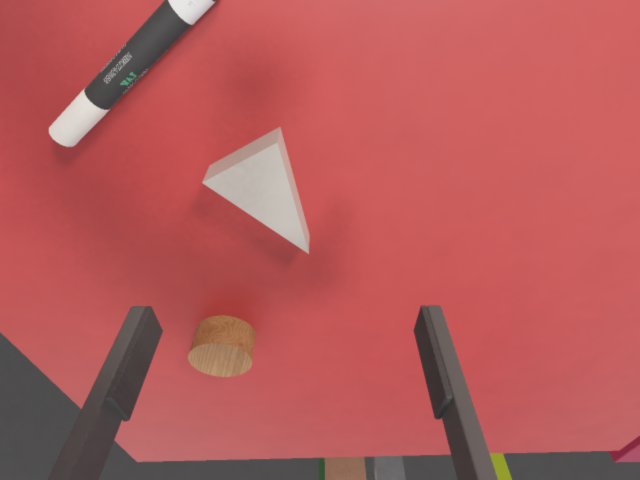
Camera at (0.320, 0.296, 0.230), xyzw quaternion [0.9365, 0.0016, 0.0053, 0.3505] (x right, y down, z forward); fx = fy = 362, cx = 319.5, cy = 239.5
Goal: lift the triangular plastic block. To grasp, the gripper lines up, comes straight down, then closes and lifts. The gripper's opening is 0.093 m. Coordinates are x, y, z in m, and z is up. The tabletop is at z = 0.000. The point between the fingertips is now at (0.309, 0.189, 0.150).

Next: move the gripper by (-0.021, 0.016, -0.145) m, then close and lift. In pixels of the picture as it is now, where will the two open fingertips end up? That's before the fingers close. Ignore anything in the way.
(193, 115) and (340, 115)

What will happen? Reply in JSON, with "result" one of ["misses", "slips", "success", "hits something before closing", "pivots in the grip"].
{"result": "misses"}

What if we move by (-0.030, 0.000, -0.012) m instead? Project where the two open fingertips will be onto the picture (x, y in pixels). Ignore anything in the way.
(90, 293) and (333, 292)

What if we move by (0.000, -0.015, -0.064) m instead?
(207, 234) and (385, 235)

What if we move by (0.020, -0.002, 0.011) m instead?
(207, 347) and (479, 346)

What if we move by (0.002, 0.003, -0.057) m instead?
(201, 215) and (397, 215)

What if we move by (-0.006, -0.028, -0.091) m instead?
(211, 222) and (367, 222)

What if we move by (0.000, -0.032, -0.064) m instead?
(213, 259) and (382, 259)

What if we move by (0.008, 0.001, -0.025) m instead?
(197, 266) and (423, 266)
